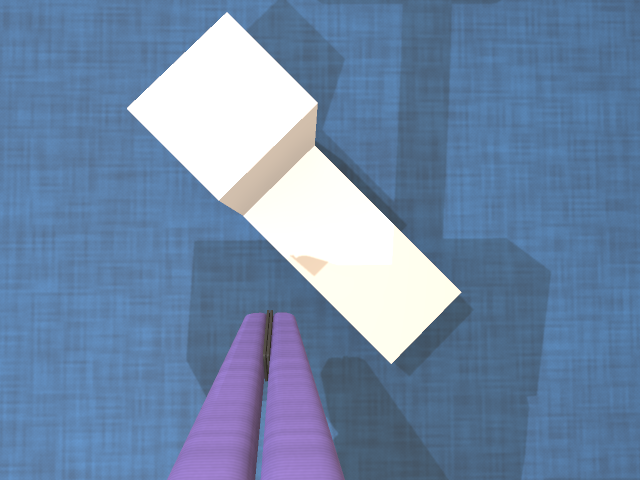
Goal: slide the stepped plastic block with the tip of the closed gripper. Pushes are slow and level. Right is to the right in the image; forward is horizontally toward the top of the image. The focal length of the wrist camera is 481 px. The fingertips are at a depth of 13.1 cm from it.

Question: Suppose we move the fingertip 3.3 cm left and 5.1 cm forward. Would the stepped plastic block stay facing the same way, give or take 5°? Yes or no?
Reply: Yes

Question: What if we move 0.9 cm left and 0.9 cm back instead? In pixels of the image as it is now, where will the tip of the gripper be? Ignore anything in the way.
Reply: (236, 355)

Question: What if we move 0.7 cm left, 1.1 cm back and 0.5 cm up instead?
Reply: (242, 368)
